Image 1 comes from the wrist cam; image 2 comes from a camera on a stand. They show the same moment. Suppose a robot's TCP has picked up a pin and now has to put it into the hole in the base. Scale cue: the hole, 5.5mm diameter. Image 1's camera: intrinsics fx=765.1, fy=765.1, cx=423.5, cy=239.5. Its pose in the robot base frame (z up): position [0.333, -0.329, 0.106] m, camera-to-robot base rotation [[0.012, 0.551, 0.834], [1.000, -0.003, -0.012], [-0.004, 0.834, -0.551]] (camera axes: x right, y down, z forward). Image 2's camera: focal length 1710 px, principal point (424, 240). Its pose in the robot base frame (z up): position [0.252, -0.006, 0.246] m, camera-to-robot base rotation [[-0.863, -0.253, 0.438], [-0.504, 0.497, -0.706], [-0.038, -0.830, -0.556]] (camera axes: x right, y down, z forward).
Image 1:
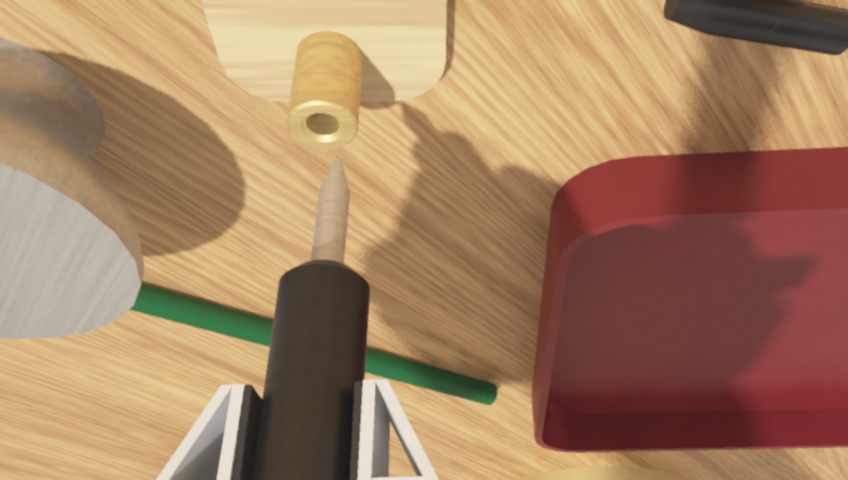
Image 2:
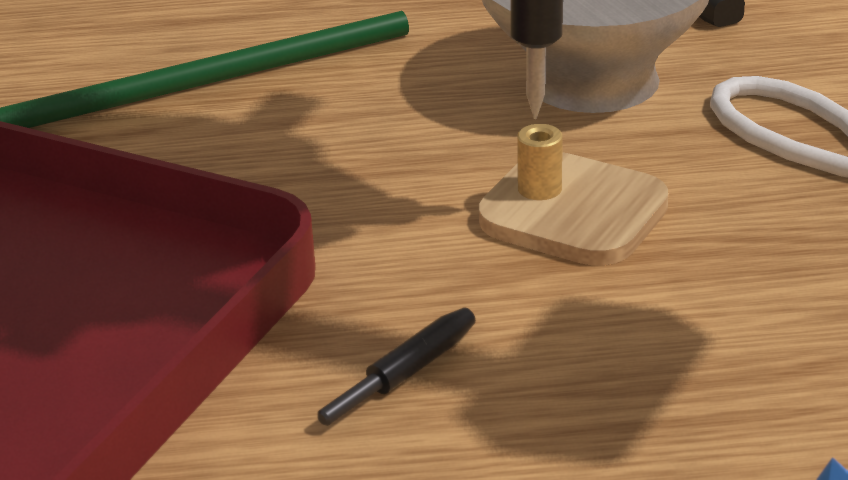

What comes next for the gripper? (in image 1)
Move the pin 2.9 mm to the left and 0.7 mm away from the viewer. Then slide it straight in.
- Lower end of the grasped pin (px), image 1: (338, 156)
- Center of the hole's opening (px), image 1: (322, 127)
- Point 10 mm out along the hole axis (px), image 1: (317, 176)
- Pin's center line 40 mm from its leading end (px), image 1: (313, 393)
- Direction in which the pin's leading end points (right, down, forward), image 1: [0.02, -0.83, 0.56]
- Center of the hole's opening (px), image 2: (539, 134)
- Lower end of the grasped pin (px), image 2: (535, 118)
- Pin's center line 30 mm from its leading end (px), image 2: (536, 11)
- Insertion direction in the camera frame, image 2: [0.04, 0.83, 0.56]
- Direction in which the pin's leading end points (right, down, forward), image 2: [0.02, 0.83, 0.55]
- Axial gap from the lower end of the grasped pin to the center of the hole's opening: 6.3 mm
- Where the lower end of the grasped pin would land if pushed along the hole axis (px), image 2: (535, 139)
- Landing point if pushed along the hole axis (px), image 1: (340, 126)
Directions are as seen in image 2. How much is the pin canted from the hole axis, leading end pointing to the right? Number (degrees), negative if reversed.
-1
